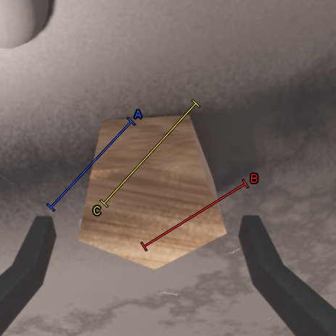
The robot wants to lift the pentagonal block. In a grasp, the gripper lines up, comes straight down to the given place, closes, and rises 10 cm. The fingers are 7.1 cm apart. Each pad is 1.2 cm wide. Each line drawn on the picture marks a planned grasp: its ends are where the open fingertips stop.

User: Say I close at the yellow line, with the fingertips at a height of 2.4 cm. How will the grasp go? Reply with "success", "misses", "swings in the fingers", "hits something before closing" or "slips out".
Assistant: hits something before closing
